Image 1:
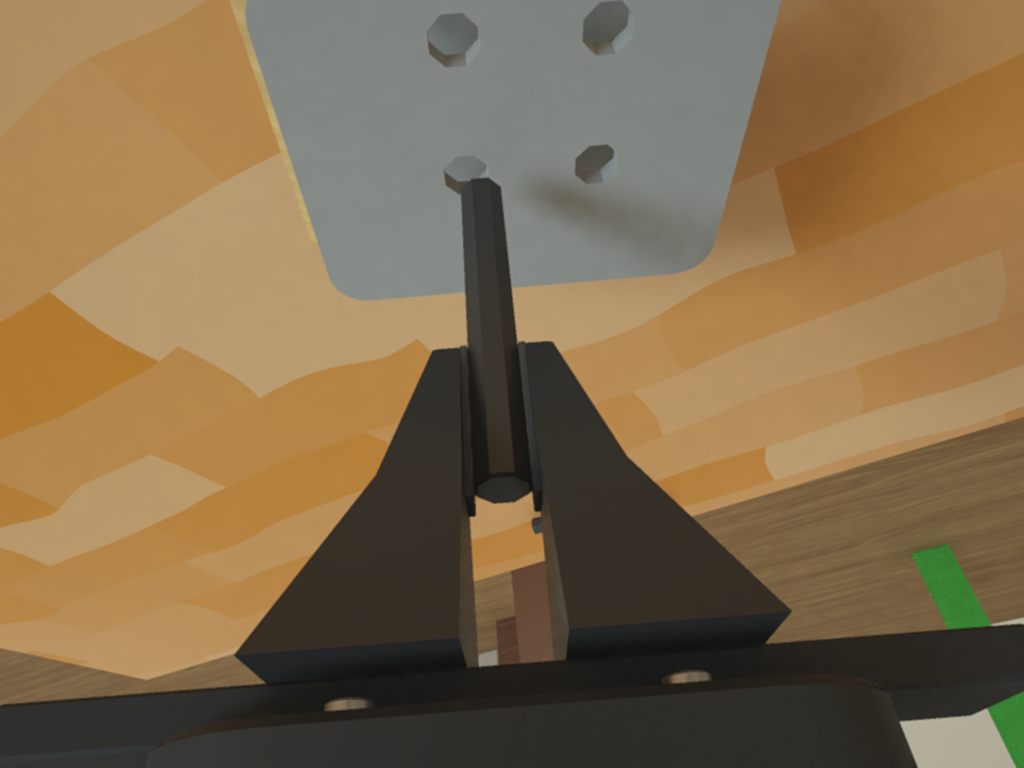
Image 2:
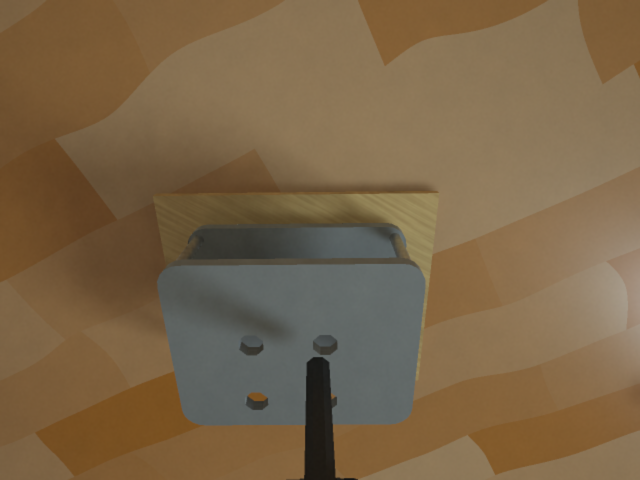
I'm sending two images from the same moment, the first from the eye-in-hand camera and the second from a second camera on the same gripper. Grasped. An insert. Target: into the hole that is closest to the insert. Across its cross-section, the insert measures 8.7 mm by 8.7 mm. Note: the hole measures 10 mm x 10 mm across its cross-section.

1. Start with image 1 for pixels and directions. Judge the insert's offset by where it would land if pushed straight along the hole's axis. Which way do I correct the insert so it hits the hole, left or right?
left

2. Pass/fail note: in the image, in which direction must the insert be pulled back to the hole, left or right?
Left

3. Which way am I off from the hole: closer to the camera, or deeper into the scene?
Closer to the camera.

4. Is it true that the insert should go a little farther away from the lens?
Yes

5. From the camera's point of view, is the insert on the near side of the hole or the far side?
The near side.
